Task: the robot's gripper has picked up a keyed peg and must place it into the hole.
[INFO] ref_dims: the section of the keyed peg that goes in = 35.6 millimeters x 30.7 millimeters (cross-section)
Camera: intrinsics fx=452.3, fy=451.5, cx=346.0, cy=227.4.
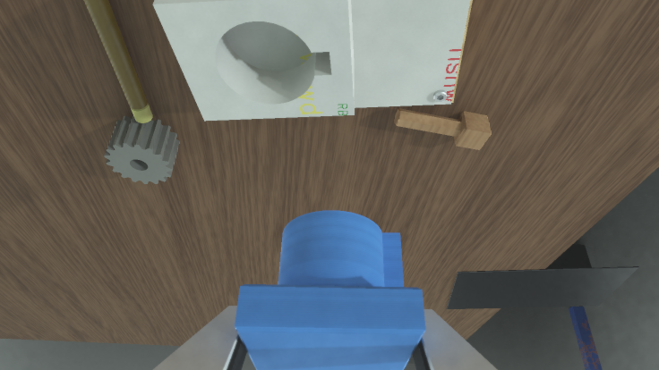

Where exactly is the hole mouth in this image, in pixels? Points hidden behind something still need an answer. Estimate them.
[265, 66]
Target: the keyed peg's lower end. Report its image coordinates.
[332, 238]
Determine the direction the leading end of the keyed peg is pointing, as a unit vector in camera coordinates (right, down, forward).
[0.00, -0.85, 0.53]
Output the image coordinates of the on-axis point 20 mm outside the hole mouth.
[259, 111]
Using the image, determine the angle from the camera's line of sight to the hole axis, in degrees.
39 degrees
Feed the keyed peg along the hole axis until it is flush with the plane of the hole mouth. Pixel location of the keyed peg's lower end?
[335, 122]
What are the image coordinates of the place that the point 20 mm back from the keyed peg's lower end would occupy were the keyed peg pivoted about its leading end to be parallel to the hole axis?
[331, 298]
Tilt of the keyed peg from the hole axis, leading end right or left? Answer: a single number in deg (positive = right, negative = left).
0
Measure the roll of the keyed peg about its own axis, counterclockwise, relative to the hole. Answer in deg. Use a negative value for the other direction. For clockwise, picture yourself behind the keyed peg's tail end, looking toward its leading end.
-5
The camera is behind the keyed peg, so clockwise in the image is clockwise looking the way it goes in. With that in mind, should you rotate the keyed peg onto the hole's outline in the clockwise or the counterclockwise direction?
Rotate it in the counterclockwise direction.
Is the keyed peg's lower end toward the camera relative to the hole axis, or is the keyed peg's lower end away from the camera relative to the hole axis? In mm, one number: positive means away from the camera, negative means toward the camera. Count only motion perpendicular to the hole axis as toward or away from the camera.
21
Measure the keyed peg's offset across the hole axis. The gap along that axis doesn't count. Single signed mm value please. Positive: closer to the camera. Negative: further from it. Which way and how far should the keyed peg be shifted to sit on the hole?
21
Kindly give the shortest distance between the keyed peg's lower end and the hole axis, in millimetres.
33 mm
